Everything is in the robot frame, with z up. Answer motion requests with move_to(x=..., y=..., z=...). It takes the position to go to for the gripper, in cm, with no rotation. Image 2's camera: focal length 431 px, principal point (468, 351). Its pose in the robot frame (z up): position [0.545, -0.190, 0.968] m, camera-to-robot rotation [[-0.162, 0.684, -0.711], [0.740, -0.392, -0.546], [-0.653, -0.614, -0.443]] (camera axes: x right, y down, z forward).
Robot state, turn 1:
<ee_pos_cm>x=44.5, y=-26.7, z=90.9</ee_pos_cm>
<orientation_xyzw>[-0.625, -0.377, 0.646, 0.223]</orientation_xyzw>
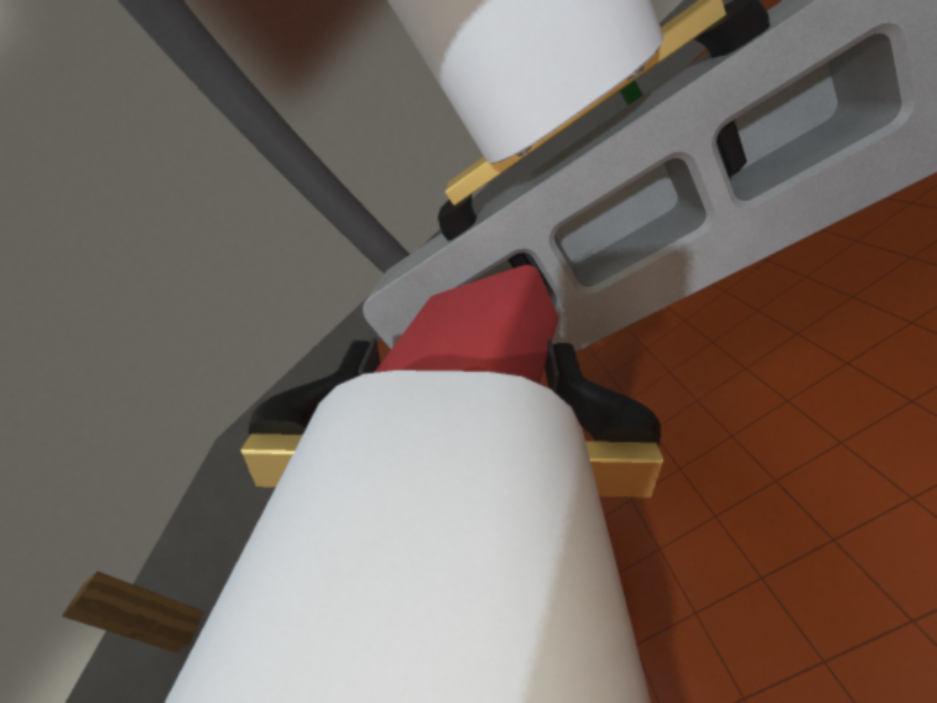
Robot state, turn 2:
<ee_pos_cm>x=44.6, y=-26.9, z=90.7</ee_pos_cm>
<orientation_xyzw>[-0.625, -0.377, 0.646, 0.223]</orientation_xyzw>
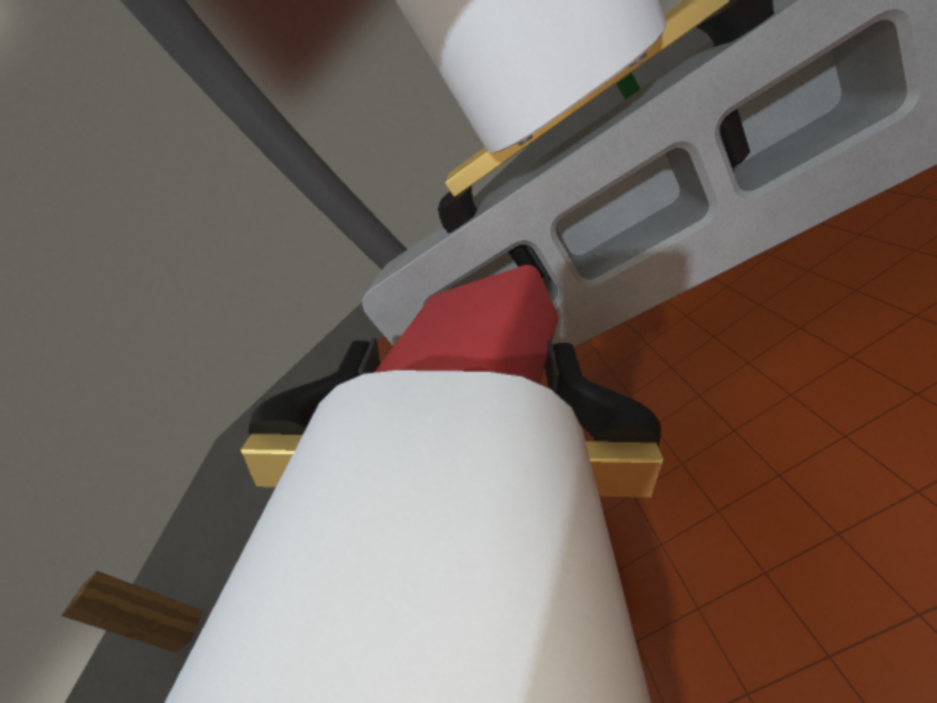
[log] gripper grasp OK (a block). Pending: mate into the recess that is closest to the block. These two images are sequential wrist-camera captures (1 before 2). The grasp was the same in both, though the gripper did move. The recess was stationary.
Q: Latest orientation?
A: [-0.625, -0.377, 0.646, 0.223]
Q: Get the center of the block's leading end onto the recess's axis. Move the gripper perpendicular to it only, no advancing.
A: move_to(x=44.6, y=-26.9, z=90.7)
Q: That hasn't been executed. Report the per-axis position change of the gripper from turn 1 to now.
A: x=0.1, y=-0.2, z=-0.2
